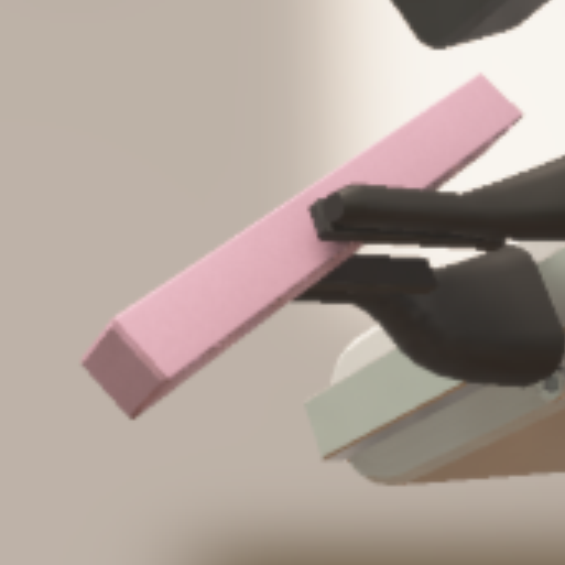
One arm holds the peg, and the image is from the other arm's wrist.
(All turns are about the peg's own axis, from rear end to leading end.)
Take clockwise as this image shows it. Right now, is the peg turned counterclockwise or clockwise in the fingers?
Counterclockwise
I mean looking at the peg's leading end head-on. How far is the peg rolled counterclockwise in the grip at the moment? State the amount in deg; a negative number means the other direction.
8.1
